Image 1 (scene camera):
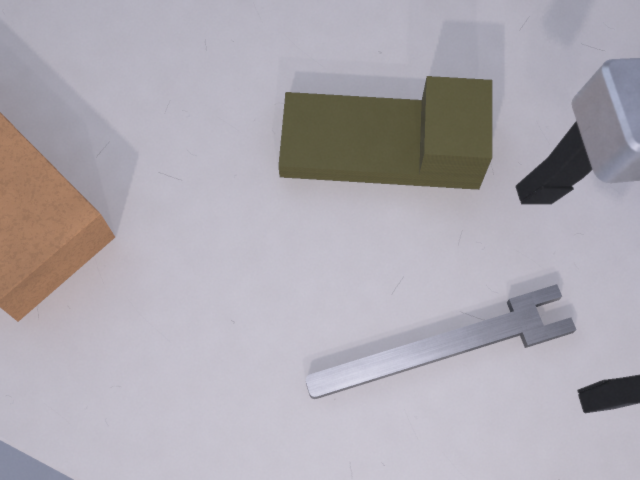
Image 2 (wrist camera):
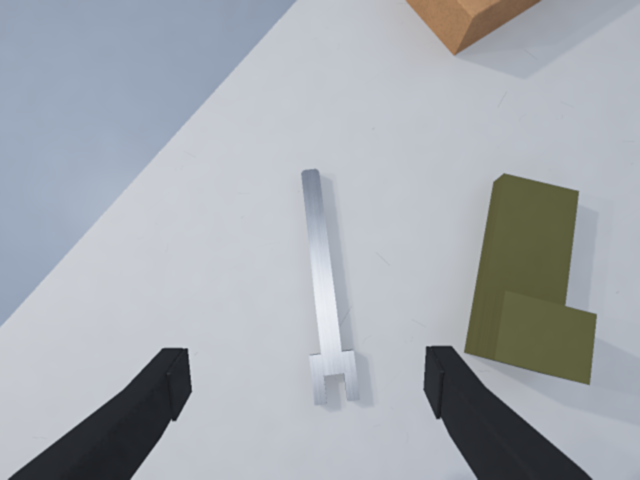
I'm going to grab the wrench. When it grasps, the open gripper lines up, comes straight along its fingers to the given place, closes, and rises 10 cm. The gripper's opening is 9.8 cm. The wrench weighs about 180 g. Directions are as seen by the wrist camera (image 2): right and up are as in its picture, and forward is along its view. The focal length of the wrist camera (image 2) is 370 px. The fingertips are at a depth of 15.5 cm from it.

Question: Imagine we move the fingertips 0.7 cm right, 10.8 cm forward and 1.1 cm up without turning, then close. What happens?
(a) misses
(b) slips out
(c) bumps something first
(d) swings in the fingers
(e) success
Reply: e

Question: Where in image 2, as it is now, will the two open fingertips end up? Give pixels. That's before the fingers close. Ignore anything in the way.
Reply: (254, 301) and (392, 300)

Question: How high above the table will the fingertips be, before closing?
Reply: 0.9 cm

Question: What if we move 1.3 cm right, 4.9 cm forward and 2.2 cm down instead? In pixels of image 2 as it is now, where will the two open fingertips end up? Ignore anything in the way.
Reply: (245, 379) and (422, 377)

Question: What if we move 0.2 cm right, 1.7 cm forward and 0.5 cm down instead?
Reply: (208, 368) and (418, 366)

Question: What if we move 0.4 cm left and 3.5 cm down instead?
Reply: (181, 452) and (414, 450)

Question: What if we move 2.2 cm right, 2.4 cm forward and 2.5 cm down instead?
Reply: (252, 405) and (455, 403)

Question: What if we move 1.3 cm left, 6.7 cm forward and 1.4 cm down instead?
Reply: (208, 354) and (371, 353)

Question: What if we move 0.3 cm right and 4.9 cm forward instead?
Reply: (227, 338) and (405, 337)

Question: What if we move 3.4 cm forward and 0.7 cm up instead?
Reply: (213, 333) and (405, 332)
